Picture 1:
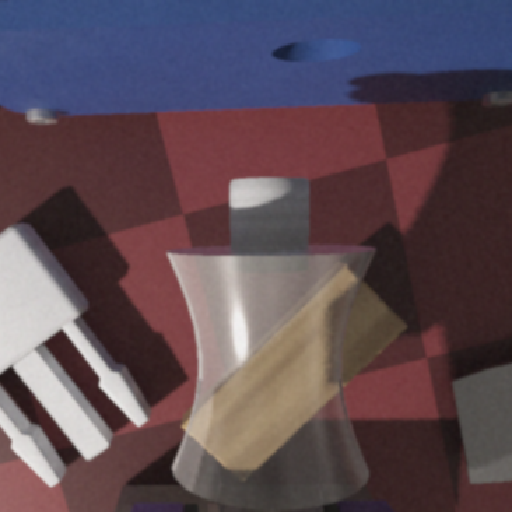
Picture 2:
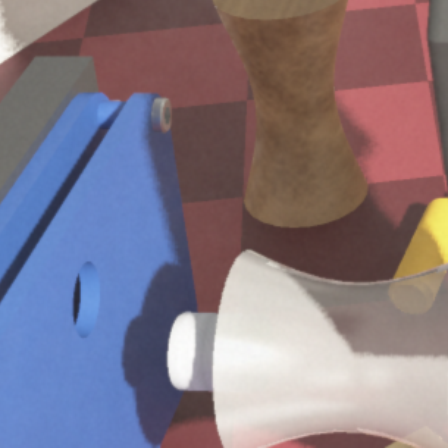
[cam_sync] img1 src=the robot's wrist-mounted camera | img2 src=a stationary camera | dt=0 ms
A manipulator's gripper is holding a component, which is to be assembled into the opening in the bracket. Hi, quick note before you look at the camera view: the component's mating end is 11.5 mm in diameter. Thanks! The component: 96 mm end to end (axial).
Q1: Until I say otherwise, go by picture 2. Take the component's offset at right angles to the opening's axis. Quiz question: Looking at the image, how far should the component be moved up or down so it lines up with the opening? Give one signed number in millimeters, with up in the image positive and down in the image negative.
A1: +7 mm

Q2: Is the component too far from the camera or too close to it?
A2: Too close to the camera, by 2 mm.

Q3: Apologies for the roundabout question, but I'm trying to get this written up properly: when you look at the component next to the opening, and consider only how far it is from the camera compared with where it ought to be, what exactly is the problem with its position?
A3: It's too close to the camera
